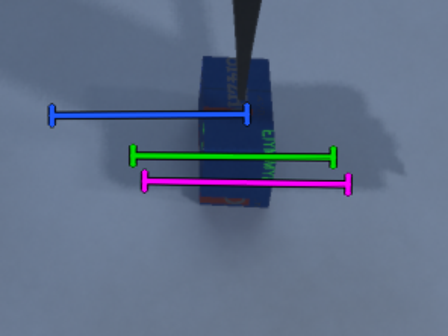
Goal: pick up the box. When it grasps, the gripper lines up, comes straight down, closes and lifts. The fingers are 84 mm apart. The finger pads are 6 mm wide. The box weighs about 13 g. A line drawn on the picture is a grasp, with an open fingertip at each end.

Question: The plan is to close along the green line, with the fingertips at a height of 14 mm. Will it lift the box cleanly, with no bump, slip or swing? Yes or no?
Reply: Yes
